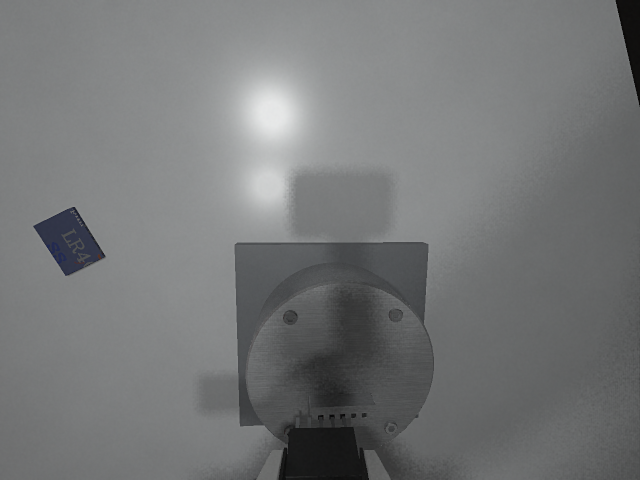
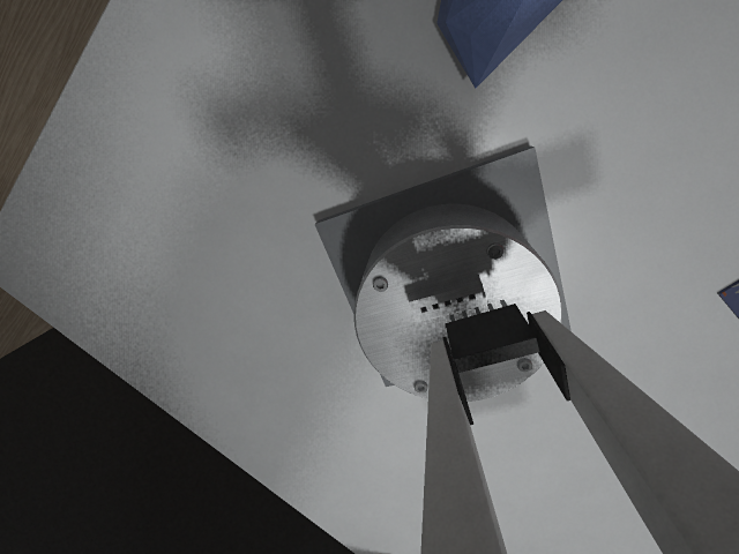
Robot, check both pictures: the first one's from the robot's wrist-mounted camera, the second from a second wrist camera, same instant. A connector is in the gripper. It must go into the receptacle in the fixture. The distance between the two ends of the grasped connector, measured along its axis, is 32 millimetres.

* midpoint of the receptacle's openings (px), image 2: (447, 303)
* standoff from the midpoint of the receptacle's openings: 5 mm
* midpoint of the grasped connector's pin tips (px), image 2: (476, 308)
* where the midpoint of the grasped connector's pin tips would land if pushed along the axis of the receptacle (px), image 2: (475, 303)
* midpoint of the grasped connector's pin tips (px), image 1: (320, 418)
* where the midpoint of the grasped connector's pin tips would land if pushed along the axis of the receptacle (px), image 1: (320, 411)
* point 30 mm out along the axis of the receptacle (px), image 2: (454, 345)
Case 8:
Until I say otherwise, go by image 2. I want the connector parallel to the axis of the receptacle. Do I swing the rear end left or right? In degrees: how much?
left, 2.9°
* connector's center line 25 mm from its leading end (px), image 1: (323, 466)
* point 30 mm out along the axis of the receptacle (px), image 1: (355, 473)
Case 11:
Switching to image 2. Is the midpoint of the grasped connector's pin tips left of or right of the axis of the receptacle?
right
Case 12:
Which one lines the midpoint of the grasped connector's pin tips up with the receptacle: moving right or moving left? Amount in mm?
left, 11 mm
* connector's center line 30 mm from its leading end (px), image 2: (494, 352)
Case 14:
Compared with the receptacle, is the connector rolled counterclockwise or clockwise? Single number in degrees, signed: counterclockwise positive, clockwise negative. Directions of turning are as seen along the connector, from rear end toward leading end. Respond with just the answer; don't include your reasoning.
0.5
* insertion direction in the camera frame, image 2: [0.12, -0.40, 0.91]
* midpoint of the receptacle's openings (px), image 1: (342, 416)
